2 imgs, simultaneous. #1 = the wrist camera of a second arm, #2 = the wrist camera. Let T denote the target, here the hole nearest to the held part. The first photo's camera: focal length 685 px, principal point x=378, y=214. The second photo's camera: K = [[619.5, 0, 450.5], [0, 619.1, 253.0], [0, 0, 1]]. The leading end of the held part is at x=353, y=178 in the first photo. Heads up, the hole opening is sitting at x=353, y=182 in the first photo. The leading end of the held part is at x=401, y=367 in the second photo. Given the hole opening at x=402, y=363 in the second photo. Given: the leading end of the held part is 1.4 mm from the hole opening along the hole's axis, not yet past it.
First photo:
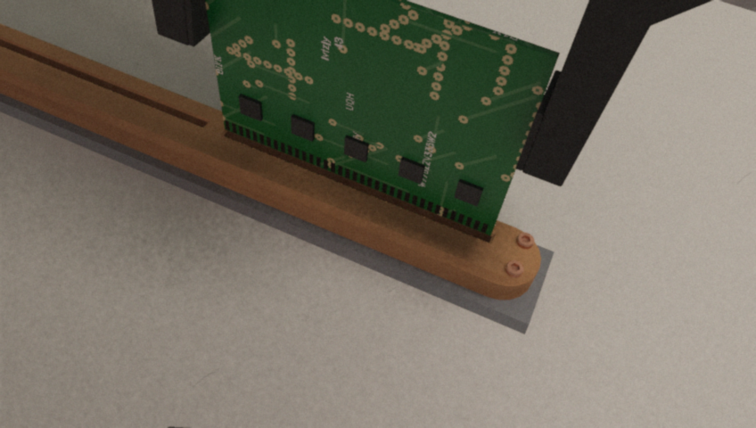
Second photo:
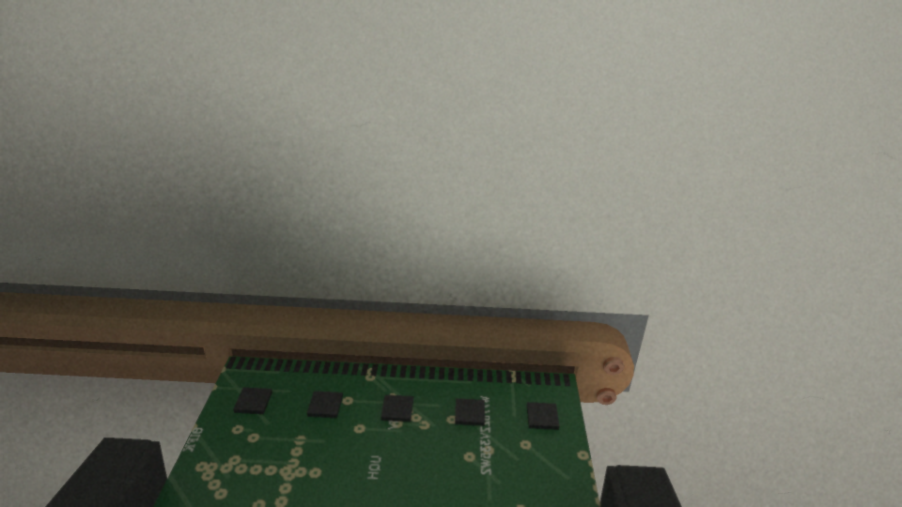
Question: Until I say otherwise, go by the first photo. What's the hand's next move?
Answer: It's lined up and straight, so guide it straight in.
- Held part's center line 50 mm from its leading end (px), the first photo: x=366, y=14
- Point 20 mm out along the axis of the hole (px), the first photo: x=357, y=128
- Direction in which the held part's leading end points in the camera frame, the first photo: [-0.08, 0.58, 0.81]
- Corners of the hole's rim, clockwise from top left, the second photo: x=234, y=350, x=570, y=368, x=569, y=375, x=236, y=358
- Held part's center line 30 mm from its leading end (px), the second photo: x=383, y=487
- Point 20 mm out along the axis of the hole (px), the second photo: x=391, y=436
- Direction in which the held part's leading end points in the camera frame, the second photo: [0.04, -0.53, 0.85]
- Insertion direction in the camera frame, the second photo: [0.04, -0.53, 0.85]
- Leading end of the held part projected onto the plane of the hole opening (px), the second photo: x=402, y=362
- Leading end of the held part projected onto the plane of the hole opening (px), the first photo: x=353, y=182
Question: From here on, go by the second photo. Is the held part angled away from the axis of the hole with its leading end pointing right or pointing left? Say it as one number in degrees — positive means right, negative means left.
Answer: 0
